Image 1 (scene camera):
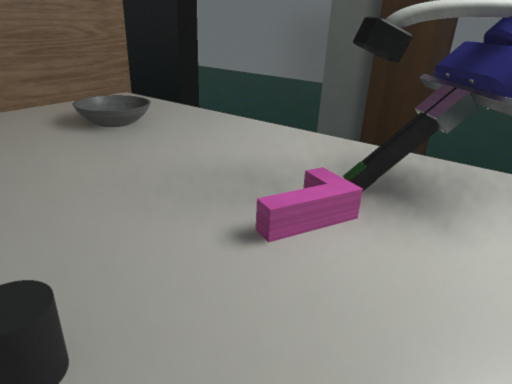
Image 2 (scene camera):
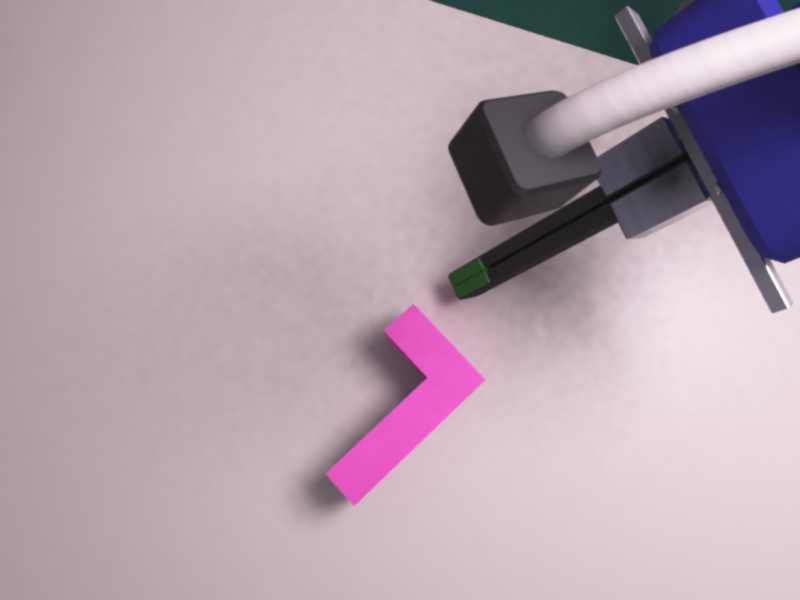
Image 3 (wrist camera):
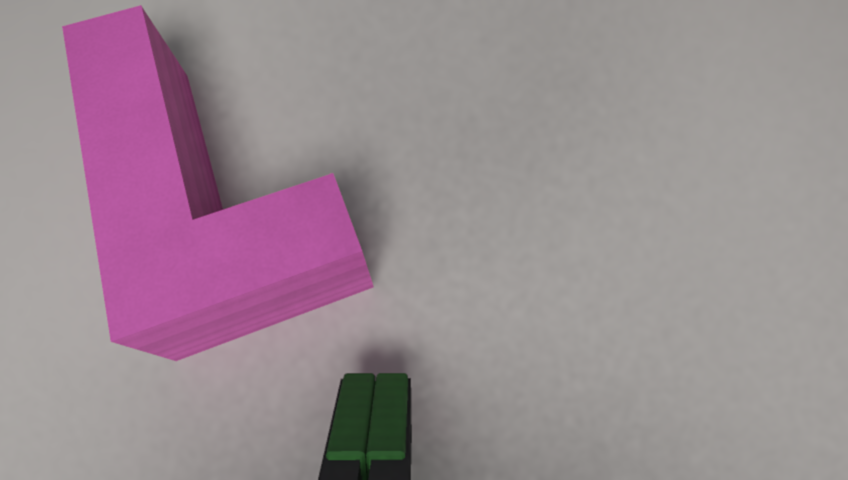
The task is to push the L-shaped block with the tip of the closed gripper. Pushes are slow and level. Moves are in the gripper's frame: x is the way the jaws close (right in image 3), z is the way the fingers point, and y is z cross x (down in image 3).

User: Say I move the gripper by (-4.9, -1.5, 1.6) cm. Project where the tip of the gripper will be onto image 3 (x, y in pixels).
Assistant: (178, 310)

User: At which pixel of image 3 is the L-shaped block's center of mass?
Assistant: (192, 198)

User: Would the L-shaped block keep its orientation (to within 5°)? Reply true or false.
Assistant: false
